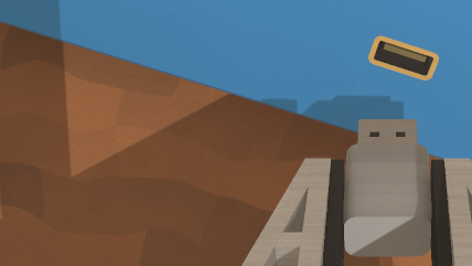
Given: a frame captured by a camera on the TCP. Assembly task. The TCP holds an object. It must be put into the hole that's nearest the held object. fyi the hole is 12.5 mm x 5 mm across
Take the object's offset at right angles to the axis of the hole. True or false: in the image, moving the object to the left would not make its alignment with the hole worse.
False
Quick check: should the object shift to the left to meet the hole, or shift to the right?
It should shift to the right.
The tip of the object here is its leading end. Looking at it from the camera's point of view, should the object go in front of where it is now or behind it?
front
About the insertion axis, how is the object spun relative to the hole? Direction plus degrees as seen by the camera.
CCW 18°
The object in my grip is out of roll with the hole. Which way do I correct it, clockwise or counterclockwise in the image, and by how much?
Clockwise, by 18°.
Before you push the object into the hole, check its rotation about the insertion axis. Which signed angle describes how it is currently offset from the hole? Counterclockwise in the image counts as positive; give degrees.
+18°
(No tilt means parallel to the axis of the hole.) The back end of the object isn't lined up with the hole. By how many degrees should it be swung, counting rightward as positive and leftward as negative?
-4°
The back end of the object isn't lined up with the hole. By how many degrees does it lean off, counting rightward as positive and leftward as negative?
+4°
